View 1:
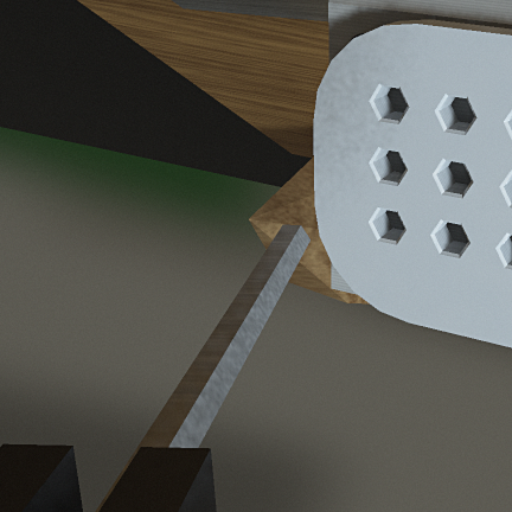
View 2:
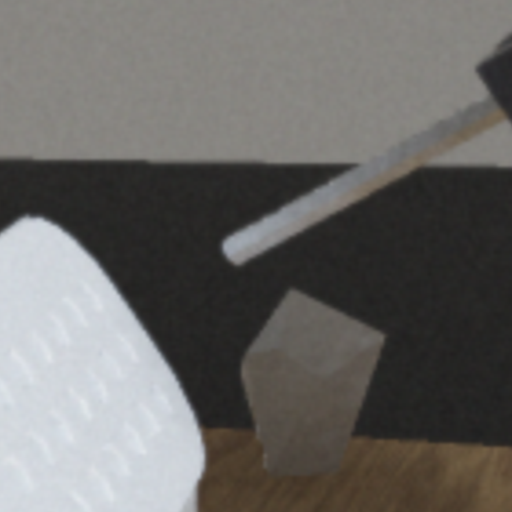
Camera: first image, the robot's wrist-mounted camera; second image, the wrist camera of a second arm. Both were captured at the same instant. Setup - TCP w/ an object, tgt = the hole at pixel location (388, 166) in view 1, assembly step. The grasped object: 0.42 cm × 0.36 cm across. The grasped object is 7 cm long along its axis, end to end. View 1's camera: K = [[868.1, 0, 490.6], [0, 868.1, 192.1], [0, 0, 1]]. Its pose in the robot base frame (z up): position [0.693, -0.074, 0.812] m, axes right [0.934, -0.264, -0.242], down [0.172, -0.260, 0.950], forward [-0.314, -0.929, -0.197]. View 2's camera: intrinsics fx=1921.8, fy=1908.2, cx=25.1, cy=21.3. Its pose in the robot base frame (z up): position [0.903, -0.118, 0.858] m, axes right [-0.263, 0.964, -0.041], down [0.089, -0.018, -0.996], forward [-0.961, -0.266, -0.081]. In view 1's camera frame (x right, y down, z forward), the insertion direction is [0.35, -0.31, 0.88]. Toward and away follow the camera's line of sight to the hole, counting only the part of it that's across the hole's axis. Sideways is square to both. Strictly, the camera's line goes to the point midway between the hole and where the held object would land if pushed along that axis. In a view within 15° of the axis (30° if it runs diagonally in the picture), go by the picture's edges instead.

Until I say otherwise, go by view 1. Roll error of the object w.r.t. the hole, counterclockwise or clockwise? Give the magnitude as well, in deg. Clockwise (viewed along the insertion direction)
Counterclockwise, 2.2°

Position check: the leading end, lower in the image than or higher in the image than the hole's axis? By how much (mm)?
Lower, 1.3 mm

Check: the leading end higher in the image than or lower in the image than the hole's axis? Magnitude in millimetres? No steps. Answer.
Lower, 1.3 mm

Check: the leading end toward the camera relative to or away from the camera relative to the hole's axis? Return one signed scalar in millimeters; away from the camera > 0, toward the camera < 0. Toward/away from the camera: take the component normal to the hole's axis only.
3.4

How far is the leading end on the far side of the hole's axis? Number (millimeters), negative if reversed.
3.4

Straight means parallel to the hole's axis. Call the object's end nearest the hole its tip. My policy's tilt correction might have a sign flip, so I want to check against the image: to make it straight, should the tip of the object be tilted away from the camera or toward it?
The tip should be tilted toward the camera.

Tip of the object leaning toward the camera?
No

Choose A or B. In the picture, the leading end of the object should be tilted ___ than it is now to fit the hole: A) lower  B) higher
A

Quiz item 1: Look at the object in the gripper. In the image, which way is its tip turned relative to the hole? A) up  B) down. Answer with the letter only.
A

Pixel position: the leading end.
[293, 238]

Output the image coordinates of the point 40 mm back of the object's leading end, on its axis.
[172, 441]

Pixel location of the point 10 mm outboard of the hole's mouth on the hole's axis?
[351, 189]

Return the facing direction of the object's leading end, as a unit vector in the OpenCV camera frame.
[0.00, -0.32, 0.95]

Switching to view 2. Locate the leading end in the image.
[231, 252]

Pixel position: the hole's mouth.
[126, 349]

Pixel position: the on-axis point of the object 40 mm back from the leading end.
[459, 127]

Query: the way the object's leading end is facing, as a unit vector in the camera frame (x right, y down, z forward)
[-0.66, 0.47, 0.59]

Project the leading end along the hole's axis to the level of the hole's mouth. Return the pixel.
[116, 327]

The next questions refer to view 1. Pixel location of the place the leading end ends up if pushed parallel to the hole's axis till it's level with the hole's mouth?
[375, 186]
